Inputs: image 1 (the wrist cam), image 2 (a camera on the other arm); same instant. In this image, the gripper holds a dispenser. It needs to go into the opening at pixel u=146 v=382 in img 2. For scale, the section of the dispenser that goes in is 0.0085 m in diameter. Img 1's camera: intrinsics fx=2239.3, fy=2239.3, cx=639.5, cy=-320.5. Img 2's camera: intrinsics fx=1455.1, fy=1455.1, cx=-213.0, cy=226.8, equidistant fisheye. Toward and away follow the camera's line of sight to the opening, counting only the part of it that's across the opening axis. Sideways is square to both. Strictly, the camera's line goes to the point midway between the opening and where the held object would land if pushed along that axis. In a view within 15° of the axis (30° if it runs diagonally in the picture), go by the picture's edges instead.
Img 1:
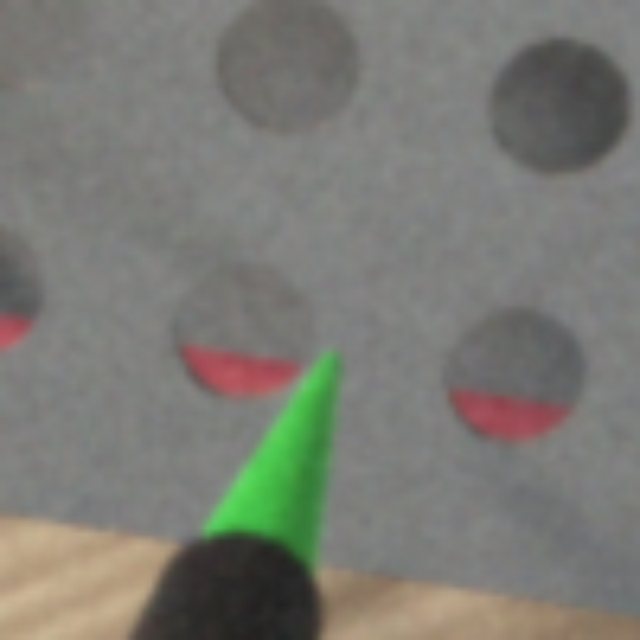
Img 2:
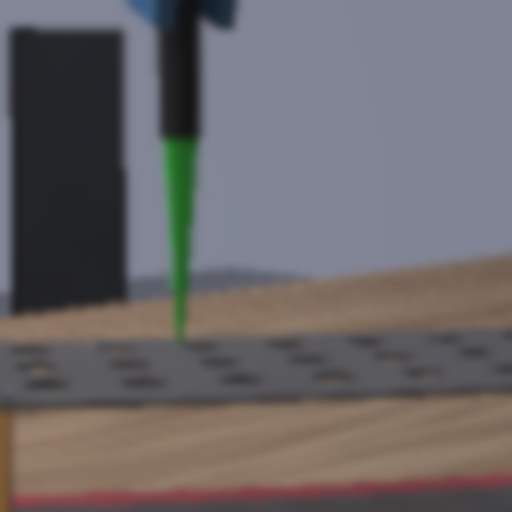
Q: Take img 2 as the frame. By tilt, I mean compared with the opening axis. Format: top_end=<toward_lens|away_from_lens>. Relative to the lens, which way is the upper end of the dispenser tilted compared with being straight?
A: top_end=away_from_lens
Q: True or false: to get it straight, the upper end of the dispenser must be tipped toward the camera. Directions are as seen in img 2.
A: True
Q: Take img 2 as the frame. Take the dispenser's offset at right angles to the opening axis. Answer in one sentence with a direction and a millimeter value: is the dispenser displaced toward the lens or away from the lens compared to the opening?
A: It is displaced 3.3 mm away from the lens.
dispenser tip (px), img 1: (332, 361)
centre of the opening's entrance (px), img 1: (245, 333)
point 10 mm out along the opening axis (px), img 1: (223, 374)
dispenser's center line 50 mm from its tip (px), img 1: (228, 637)
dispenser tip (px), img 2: (180, 343)
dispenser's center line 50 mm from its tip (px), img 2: (180, 124)
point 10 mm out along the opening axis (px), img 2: (146, 339)
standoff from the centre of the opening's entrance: 8.5 mm
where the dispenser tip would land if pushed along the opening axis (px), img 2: (179, 379)
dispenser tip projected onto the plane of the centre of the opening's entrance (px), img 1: (345, 327)
